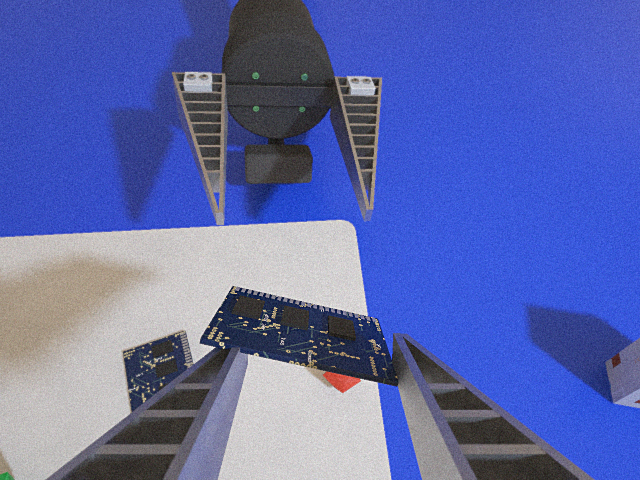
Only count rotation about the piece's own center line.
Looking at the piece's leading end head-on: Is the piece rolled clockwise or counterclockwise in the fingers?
counterclockwise

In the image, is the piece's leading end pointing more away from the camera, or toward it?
away

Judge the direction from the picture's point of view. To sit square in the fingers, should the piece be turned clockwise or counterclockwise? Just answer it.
counterclockwise
